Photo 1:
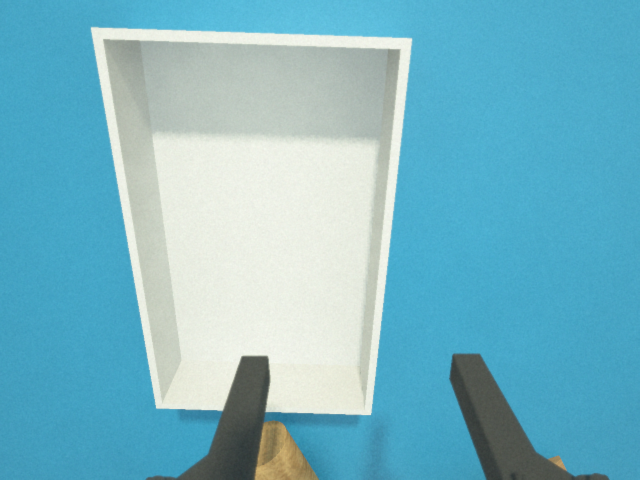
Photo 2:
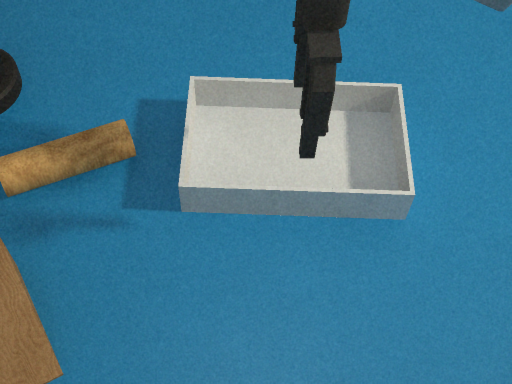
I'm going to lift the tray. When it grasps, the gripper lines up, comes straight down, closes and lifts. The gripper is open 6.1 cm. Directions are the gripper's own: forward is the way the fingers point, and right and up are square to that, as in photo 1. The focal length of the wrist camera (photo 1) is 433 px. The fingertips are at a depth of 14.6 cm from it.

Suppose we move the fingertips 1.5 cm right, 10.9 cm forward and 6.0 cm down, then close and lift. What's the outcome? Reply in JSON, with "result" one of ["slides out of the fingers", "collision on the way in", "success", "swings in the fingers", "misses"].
{"result": "success"}

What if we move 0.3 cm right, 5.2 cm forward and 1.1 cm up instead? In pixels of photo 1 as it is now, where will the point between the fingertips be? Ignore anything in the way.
(358, 266)

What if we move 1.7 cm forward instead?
(356, 337)

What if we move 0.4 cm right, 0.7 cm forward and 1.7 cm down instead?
(369, 391)

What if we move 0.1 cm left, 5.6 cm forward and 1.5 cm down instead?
(349, 310)

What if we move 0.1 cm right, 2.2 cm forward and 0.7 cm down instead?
(359, 343)

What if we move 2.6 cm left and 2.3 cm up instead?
(279, 311)

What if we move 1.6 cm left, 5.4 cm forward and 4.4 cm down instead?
(317, 362)

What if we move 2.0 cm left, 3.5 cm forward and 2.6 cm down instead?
(308, 359)
